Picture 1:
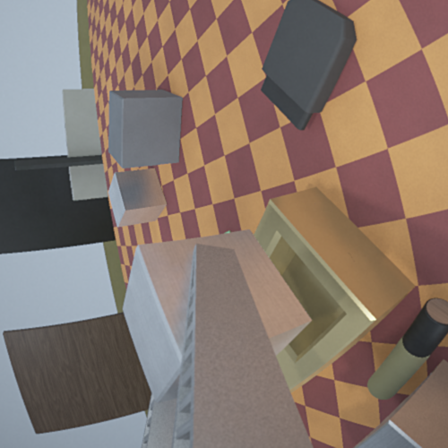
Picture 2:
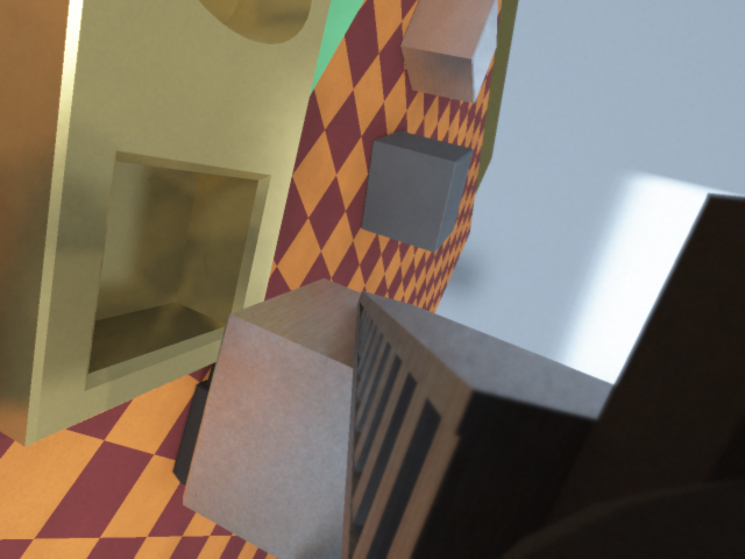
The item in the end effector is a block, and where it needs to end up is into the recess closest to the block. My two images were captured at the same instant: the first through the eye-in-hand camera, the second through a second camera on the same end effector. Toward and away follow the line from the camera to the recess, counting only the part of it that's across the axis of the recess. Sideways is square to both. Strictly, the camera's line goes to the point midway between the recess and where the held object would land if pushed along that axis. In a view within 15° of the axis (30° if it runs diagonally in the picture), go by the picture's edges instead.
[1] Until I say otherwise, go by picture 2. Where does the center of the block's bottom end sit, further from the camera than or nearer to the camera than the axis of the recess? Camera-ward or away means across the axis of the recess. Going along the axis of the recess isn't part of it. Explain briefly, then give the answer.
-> Picture 2: leading end at [260, 373], recess at [192, 265]
Picture 1: leading end at [257, 303], recess at [287, 301]
Let g be the gap along the axis, d the offset away from picture 2's camera, and s the offset downward in picture 2
s ≈ 15.0 mm
In picture 2 it looks 20.8 mm out along the axis: 0.78 g + 0.62 d - 0.06 s = 20.8
In picture 1 it looks -3.7 mm across the axis (down is positive): -0.99 d + 0.15 s = -3.7
Solving: g = 23.0 mm, d = 6.0 mm
Answer: further
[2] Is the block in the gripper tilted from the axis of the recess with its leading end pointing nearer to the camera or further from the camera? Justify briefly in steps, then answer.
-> Leading end at [260, 373]
10 mm back along its center line: [302, 392]
If it were straight, that would be at [301, 392]
The difference has a component of 1.4 px further from the camera
At about 1.75 px/mm, that's 1.4 / 1.75 = 0.8 mm
Its tail end leans asin(0.8 / 10) = 5° that way, so its leading end points nearer to the camera
Answer: nearer
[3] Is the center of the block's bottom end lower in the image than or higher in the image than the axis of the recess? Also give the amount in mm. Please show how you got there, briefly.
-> Leading end at [260, 373], recess at [192, 265]
Gap along the axis ≈ 22.9 mm
Pushed straight in, it lands at [176, 334]
Its miss has a component of 69.7 px toward the bottom of the picture
Scale that way ≈ 4.64 px/mm
Offset = 69.7 / 4.64 = 15.0 mm
Answer: 15.0 mm lower
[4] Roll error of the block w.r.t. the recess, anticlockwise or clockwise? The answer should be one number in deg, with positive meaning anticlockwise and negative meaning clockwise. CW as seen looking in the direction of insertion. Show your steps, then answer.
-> Across its leading end, its midline runs from [240, 445] to [282, 294]
Matched to the recess, that would run from [240, 445] to [282, 294]
So it's rolled about 0°
Answer: 0
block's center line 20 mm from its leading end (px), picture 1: [205, 318]
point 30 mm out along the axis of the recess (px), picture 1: [225, 328]
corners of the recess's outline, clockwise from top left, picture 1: [277, 237], [340, 312], [294, 358], [246, 291]
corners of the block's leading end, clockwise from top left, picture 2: [227, 315], [319, 280], [281, 409], [182, 496]
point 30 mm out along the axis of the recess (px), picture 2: [310, 312]
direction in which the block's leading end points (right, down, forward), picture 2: [-0.91, -0.35, 0.21]
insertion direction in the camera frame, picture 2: [-0.90, -0.32, 0.28]
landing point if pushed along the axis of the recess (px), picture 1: [305, 282]
